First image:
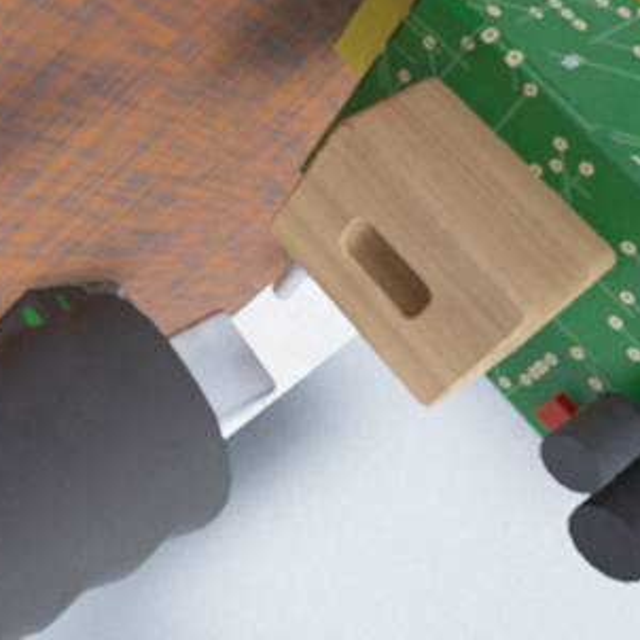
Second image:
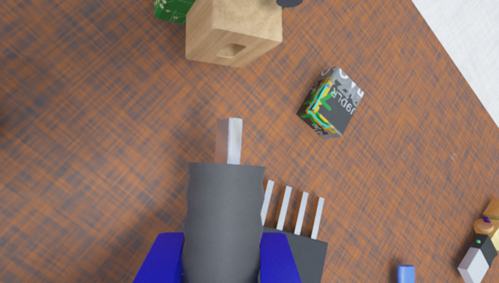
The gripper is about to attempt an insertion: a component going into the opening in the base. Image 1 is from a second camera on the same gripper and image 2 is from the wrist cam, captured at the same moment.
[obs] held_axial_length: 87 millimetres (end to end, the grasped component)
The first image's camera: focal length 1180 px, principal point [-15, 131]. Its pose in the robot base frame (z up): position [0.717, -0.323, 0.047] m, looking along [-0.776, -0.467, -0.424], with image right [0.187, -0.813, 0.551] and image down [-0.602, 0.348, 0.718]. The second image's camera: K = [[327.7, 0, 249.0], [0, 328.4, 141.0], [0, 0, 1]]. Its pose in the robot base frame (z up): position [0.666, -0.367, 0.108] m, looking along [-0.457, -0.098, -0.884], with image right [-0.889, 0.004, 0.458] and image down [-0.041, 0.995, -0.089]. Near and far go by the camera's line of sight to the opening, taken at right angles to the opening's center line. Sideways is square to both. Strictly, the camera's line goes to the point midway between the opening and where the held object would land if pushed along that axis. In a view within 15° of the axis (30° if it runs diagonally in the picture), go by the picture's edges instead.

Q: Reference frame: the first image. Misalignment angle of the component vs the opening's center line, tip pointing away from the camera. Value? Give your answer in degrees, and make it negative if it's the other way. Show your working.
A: If it were straight, the component would be seen about 56° from end-on
It's seen about 54° from end-on
Its rear end leans 56 - 54 = 2° towards the camera, so its tip points away from the camera
=> +2

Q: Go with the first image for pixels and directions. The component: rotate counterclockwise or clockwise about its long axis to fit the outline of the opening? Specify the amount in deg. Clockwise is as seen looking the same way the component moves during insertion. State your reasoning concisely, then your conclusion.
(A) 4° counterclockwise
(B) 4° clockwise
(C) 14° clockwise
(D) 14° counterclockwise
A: Across its tip, its midline runs from [213, 316] to [270, 395]
Matched to the opening, that would run from [211, 317] to [271, 394]
So it's rolled about 4° clockwise
=> A

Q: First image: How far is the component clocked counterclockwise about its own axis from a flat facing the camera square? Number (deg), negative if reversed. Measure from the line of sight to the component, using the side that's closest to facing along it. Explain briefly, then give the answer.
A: Across its tip, its midline runs from [213, 316] to [270, 395]
Square to the camera, that would run from [216, 313] to [266, 398]
So it's rolled about 9° counterclockwise
=> +9

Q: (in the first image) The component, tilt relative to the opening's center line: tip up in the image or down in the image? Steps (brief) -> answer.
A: Tip at [241, 355]
20 mm back along its center line: [56, 457]
If it were straight, that would be at [56, 468]
The difference has a component of 9.5 px up in the image
At about 13.46 px/mm, that's 9.5 / 13.46 = 0.7 mm
Its rear end leans asin(0.7 / 20) = 2° that way, so its tip points down in the image
=> Down

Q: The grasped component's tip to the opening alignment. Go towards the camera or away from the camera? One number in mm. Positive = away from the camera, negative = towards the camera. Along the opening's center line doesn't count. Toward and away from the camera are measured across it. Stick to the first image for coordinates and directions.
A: +0.3

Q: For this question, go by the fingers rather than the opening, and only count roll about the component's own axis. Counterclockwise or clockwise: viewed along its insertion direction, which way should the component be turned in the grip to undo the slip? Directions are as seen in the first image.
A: It should be turned counterclockwise in the grip.

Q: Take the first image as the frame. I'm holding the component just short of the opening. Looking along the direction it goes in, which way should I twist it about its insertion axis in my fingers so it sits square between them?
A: Counterclockwise
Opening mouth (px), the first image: [384, 269]
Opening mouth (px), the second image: [230, 51]
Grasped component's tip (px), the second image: [229, 120]
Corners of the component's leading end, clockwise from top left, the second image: [216, 120], [230, 117], [243, 119], [228, 122]
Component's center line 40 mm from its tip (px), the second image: [219, 277]
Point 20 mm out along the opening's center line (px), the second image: [230, 124]
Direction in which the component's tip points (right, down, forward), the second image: [0.05, -0.99, 0.10]
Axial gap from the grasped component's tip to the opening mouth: 18.8 mm
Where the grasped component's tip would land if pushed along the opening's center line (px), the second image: [229, 51]
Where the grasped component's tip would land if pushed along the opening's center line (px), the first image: [385, 266]
